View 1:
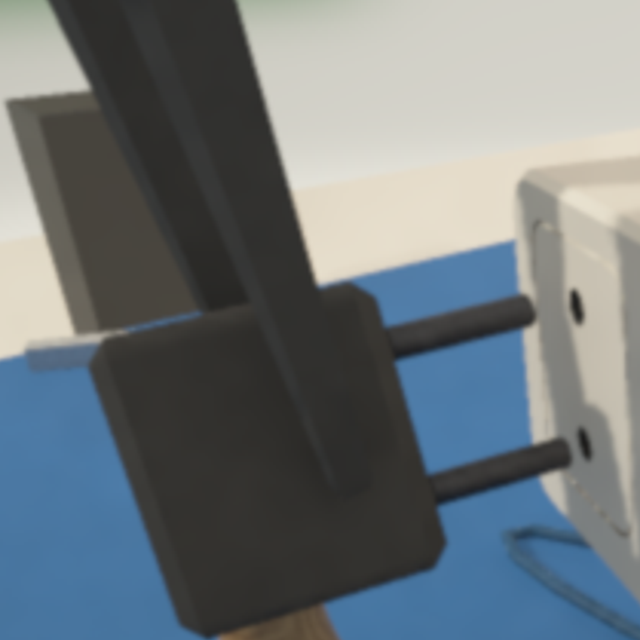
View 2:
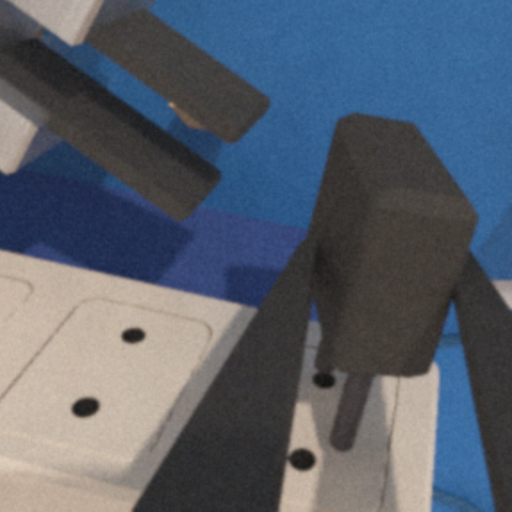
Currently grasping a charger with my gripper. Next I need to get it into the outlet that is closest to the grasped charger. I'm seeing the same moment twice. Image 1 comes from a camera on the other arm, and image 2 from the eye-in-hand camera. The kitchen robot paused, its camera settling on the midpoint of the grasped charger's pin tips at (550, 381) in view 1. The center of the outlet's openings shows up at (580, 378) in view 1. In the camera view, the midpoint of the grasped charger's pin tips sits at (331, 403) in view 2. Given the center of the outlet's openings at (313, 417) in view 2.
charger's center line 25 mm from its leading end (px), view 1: (358, 433)
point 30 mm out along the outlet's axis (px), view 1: (345, 427)
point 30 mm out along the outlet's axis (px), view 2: (337, 278)
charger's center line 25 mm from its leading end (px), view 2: (366, 283)
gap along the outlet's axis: 3.2 mm
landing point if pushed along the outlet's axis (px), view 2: (329, 417)
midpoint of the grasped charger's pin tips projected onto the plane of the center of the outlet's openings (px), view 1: (573, 376)

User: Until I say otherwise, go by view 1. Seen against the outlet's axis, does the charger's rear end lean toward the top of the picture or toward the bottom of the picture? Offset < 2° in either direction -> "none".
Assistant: down

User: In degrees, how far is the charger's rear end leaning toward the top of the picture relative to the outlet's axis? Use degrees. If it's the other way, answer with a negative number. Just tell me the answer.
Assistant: -3

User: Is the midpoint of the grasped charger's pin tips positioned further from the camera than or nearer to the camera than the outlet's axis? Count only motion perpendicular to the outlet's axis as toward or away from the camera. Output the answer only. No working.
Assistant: further

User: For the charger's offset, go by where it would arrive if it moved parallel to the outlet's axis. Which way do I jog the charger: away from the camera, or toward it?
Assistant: toward

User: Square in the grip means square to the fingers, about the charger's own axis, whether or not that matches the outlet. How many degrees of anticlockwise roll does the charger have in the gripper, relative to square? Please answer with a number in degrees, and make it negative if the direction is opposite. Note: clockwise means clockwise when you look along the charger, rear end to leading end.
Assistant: 13

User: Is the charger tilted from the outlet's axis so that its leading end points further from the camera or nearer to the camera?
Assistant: nearer

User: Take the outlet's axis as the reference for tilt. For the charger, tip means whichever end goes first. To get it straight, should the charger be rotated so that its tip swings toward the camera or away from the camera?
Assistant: Away from the camera

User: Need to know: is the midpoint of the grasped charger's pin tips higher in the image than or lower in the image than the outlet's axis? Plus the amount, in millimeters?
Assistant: 0.4 mm higher

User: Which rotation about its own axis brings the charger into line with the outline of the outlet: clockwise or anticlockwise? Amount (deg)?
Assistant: 19° clockwise

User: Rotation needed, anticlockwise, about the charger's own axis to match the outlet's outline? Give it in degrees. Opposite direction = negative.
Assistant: -19

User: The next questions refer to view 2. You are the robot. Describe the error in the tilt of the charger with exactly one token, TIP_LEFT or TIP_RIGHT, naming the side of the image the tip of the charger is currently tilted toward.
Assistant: TIP_LEFT

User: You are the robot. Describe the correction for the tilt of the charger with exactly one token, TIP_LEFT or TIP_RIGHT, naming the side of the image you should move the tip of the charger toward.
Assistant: TIP_RIGHT

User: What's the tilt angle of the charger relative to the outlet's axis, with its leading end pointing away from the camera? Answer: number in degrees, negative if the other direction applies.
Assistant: -5

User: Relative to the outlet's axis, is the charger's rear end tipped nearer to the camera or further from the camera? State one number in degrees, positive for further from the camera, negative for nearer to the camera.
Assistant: 5
